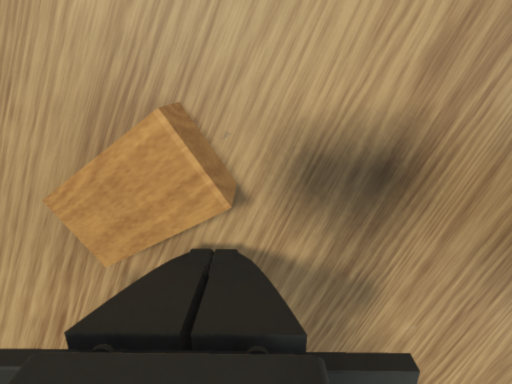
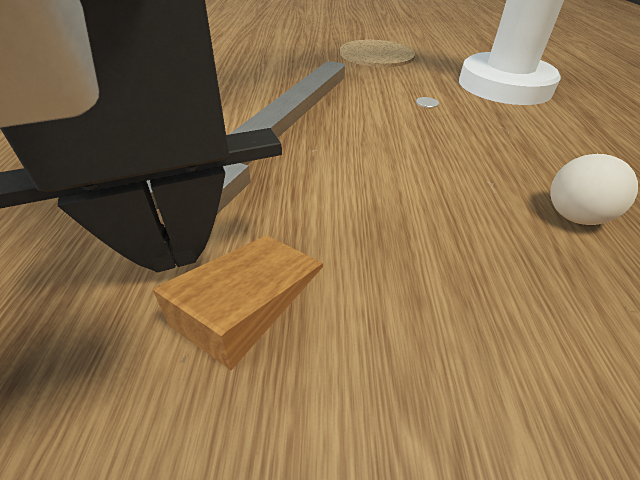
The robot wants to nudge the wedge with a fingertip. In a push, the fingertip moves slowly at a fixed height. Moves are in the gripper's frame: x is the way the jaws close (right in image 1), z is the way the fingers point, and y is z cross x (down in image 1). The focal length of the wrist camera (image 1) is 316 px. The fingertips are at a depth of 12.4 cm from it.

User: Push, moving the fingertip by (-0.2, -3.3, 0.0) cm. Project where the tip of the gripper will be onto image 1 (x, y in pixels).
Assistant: (204, 182)

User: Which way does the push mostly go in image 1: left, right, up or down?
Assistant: up

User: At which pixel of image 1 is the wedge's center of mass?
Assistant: (150, 185)

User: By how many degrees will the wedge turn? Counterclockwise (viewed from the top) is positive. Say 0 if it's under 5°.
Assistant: 26

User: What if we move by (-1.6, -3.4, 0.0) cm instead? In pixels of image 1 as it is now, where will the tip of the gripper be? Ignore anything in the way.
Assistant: (165, 181)

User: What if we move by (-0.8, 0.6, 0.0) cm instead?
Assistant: (195, 276)
